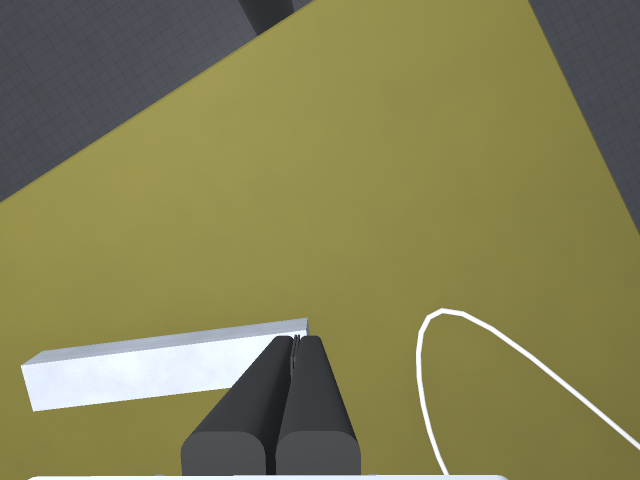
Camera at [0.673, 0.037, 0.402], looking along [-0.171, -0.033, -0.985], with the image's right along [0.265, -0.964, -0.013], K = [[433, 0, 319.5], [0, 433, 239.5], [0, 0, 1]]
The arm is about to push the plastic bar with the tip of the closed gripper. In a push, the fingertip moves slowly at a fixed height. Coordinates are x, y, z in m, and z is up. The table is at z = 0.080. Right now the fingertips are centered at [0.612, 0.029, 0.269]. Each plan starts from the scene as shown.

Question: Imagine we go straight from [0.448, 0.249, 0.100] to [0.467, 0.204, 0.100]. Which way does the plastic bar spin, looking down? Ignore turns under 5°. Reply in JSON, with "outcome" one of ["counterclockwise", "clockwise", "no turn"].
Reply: {"outcome": "no turn"}

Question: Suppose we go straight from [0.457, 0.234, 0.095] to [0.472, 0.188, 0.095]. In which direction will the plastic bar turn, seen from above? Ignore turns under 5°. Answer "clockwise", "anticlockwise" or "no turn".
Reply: no turn
